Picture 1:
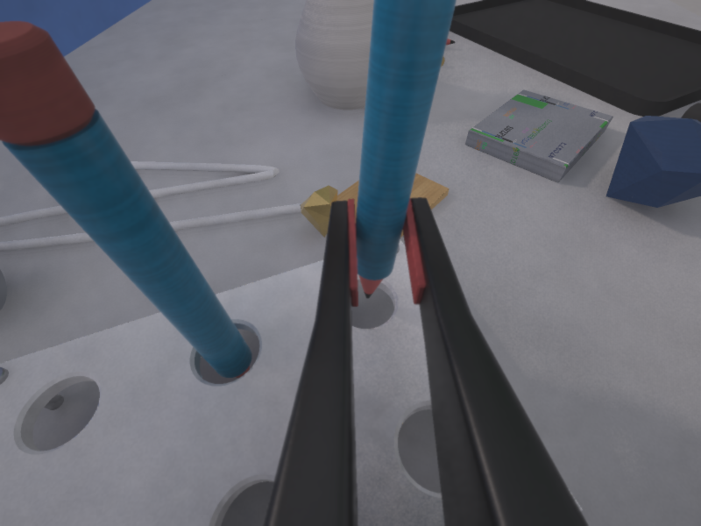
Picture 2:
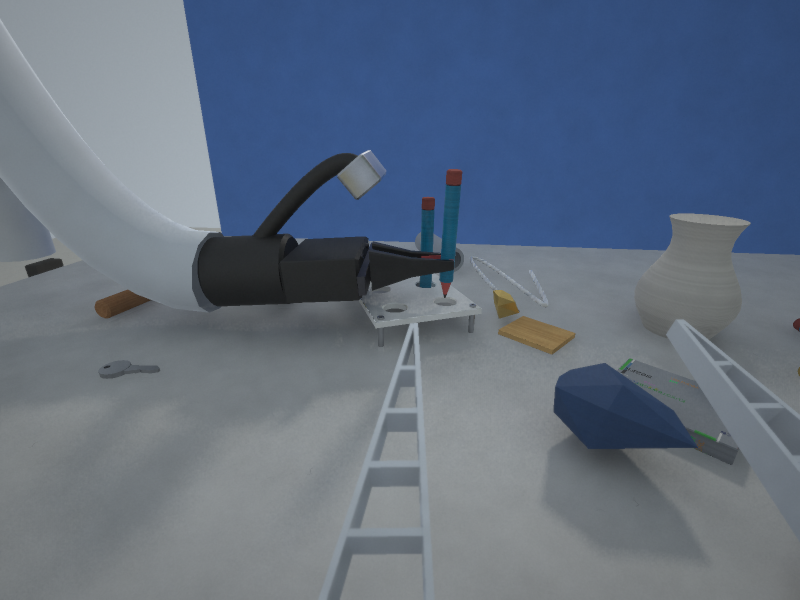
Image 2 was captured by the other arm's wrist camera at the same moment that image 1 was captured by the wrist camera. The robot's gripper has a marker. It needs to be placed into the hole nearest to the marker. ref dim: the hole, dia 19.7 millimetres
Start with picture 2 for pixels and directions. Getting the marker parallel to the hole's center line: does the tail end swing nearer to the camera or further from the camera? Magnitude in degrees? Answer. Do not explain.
Further, 4.9°
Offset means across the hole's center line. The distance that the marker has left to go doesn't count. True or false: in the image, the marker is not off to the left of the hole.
False
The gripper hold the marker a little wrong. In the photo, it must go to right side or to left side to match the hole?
Right side
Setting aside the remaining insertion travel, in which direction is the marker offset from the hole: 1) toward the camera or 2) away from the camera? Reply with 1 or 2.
1
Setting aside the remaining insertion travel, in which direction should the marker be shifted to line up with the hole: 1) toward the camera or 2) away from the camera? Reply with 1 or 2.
2
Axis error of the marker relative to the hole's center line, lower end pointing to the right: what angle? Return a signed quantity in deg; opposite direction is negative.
-1.2
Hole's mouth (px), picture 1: [365, 300]
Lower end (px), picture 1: [367, 297]
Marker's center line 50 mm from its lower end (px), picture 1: [389, 161]
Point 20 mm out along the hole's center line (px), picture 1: [365, 262]
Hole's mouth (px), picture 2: [445, 301]
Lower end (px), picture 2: [444, 297]
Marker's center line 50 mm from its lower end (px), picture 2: [449, 242]
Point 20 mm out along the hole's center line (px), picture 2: [446, 279]
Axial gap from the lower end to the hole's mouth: 3.4 mm
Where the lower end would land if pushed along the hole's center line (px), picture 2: [444, 301]
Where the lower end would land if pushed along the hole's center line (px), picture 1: [367, 302]
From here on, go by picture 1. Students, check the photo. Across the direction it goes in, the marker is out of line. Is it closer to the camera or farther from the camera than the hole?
Closer
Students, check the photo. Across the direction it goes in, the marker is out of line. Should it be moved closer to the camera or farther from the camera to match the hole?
Farther
